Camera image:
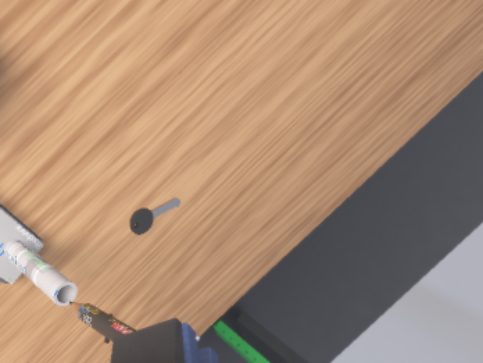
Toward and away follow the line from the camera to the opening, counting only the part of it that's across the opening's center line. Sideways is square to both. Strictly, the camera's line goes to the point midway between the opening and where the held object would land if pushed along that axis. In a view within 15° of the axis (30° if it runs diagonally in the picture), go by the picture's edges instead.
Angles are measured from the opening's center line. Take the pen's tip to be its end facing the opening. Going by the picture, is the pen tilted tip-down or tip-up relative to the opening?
tip-down
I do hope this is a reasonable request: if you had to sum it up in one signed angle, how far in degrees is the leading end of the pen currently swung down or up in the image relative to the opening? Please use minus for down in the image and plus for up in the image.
-4.6°
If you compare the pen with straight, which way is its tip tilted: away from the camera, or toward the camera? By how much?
Away from the camera, 15.0 degrees
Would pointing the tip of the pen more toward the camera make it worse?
No
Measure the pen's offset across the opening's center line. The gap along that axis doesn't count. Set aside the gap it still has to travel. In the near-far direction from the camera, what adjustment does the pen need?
Move it farther from the camera.
